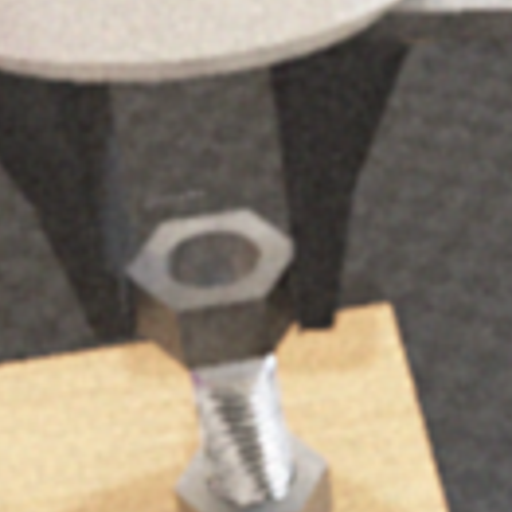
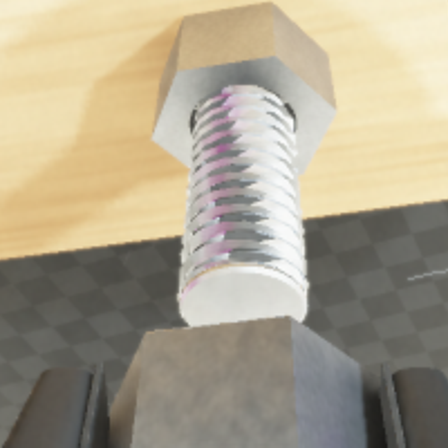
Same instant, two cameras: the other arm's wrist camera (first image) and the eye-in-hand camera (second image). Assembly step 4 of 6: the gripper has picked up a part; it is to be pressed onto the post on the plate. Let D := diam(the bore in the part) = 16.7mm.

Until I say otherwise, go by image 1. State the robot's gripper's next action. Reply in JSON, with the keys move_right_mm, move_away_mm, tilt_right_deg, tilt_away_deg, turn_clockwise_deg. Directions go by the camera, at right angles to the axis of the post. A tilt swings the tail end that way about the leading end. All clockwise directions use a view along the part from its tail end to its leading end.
{"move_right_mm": 0.1, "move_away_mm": 0.0, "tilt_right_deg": 0, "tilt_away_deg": 0, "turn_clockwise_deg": 0}
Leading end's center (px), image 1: (223, 320)
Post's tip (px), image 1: (230, 358)
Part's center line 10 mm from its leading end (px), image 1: (215, 275)
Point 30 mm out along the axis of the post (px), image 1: (206, 222)
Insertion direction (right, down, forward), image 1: [0.00, 0.76, 0.65]
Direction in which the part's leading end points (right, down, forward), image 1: [0.00, 0.76, 0.65]
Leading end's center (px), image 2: (242, 390)
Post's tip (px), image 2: (243, 309)
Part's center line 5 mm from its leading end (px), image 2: (242, 443)
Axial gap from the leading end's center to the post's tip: 8.7 mm
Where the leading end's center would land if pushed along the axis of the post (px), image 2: (242, 310)
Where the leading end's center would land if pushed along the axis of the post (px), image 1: (230, 358)
